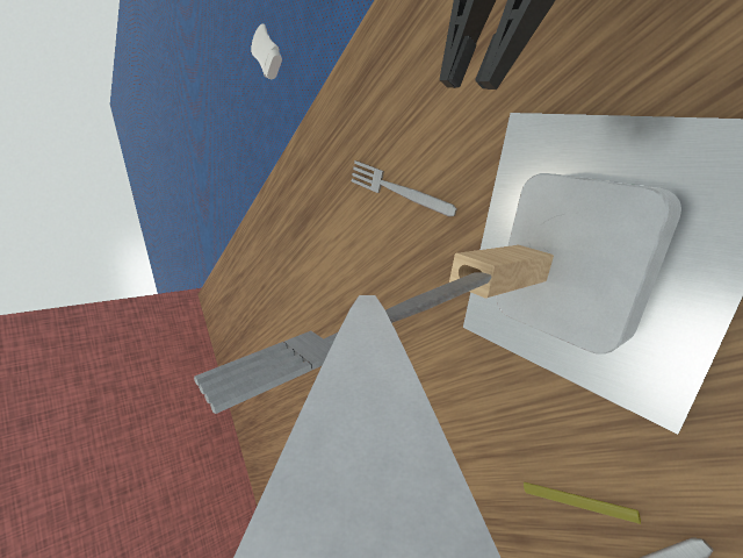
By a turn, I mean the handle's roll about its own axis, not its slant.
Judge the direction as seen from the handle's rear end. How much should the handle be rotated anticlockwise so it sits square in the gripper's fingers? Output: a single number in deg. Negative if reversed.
-8
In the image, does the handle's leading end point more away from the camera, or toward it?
Away
